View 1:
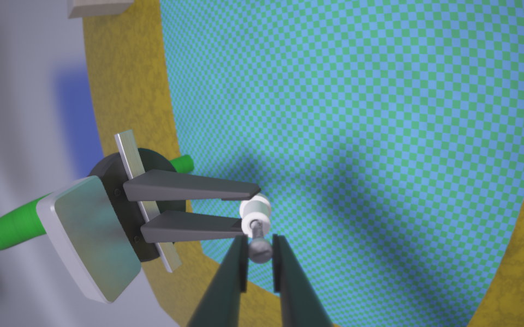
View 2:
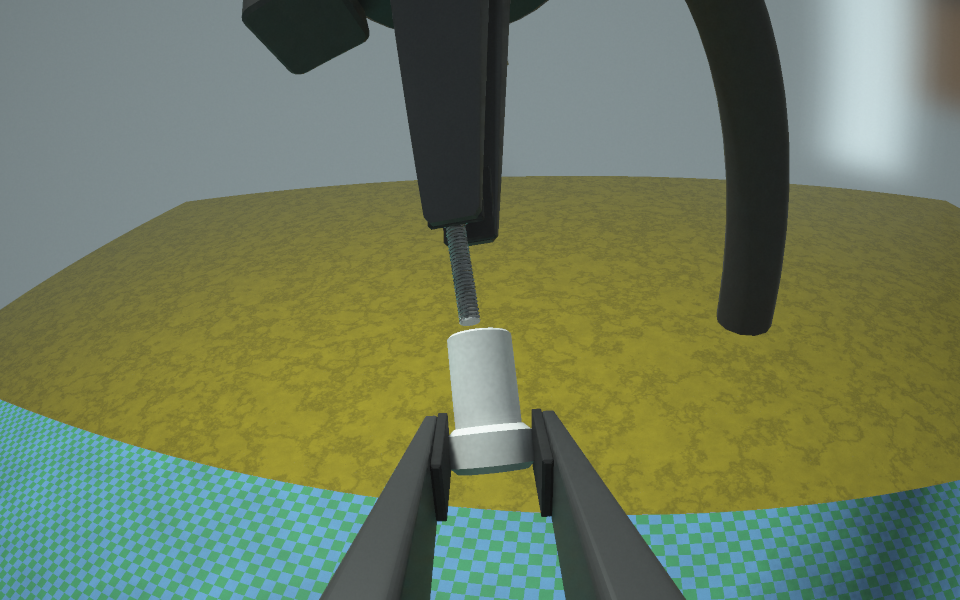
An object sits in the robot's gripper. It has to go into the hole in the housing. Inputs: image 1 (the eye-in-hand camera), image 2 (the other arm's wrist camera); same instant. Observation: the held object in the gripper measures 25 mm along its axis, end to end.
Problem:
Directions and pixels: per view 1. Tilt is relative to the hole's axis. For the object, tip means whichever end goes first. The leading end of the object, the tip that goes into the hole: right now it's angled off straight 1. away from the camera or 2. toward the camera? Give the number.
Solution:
1

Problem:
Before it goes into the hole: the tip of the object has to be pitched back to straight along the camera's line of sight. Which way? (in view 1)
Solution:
Toward the lens

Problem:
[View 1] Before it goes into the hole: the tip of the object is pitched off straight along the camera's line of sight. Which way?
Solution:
Away from the lens

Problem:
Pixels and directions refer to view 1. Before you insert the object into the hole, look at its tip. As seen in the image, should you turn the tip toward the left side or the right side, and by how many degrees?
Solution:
The right side, 2.1 degrees

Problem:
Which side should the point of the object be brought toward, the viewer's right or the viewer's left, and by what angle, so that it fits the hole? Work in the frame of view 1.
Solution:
The viewer's right, 2.1°

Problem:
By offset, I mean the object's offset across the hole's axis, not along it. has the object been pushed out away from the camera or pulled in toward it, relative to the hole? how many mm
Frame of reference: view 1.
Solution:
pulled in toward the camera, 1 mm

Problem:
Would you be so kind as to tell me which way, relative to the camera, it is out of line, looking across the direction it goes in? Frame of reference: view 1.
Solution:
Toward the camera

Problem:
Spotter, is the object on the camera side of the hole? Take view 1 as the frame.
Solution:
Yes
